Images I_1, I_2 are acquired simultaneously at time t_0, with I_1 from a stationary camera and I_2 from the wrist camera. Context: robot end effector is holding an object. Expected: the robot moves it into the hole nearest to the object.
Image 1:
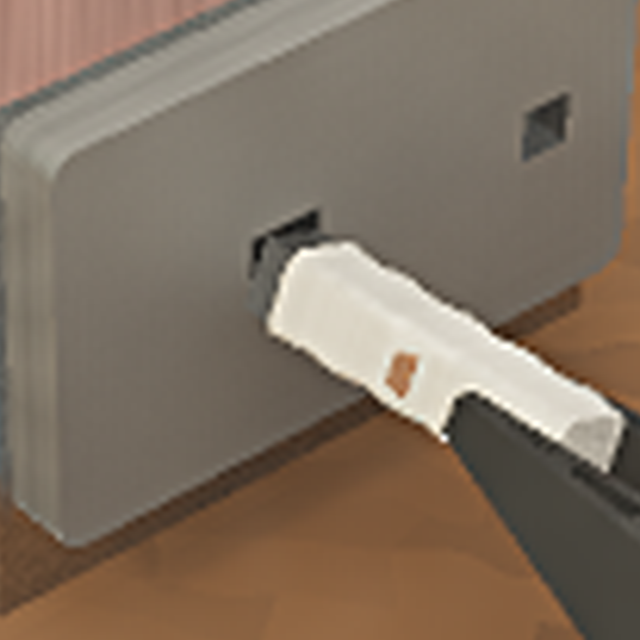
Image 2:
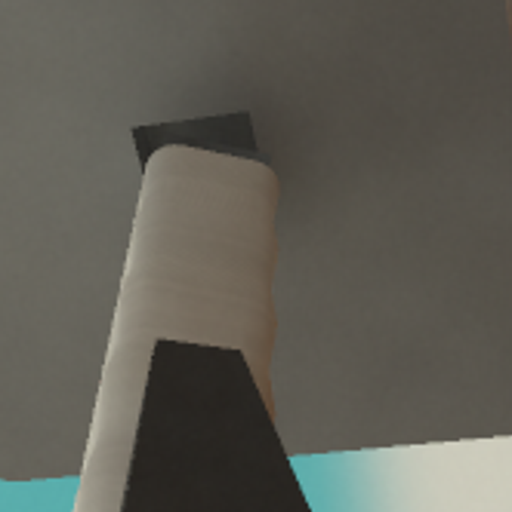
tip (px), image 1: [279, 268]
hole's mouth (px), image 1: [285, 258]
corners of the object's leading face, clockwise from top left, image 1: [266, 237], [314, 231], [293, 298], [245, 305]
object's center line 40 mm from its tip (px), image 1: [532, 425]
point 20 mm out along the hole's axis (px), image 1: [398, 341]
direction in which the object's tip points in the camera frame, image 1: [-0.75, -0.50, 0.43]
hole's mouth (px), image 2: [201, 169]
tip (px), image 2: [207, 186]
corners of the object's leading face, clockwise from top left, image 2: [167, 132], [267, 153], [246, 239], [148, 219]
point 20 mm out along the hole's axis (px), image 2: [186, 322]
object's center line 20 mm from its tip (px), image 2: [190, 323]
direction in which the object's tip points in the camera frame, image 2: [0.10, -0.35, 0.93]
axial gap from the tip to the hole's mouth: 0.6 mm
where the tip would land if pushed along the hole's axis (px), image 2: [207, 182]
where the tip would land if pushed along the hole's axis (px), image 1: [276, 265]
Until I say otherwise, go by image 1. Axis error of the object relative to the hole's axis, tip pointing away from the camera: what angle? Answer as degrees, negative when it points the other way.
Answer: -4
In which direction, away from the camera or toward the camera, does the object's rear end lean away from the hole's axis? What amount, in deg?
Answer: away, 4 degrees
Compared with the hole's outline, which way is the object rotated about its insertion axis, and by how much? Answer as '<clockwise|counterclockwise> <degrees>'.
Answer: clockwise 22
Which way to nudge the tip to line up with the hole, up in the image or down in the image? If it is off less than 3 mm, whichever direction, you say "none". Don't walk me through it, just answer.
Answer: none
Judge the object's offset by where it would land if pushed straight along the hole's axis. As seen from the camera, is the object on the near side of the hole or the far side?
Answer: near
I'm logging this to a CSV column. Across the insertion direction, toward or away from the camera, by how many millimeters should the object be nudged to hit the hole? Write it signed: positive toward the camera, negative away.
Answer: -0.8
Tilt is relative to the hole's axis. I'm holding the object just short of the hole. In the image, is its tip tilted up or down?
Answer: Down
